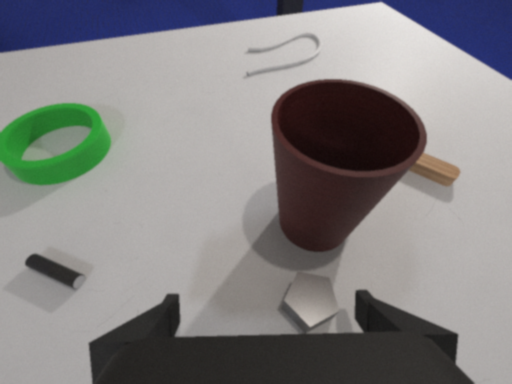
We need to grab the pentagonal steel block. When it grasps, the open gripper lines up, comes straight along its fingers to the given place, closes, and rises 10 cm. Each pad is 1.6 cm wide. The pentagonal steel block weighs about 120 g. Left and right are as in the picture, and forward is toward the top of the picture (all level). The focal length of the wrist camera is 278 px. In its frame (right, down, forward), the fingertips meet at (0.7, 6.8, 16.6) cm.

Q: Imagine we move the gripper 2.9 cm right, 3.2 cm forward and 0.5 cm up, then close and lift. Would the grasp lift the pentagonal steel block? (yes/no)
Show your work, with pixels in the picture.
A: Open fingertips: (231, 254) and (389, 251)
Their height above the table: 3.2 cm
Way in: clear.
Between the pads: nothing. They close 1.0 cm to the side of it.
Answer: no
